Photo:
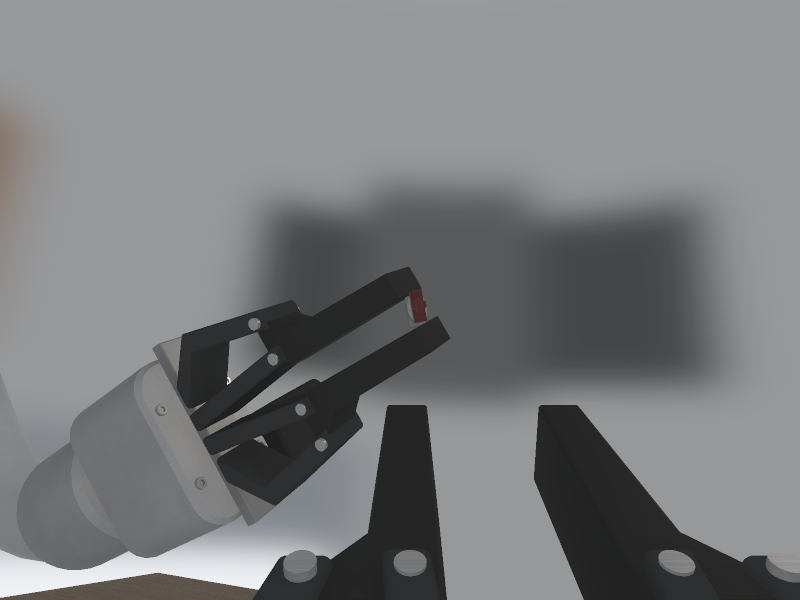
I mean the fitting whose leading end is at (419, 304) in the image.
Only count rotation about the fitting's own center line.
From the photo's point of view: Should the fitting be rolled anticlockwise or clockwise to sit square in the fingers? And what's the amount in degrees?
Anticlockwise, 19°
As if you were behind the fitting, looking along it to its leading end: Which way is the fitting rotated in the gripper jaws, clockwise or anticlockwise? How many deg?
Anticlockwise, 19°
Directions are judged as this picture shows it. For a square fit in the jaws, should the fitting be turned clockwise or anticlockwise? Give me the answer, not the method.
Anticlockwise
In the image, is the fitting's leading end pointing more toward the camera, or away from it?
Toward
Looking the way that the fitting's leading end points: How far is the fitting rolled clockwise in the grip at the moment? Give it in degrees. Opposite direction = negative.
-19
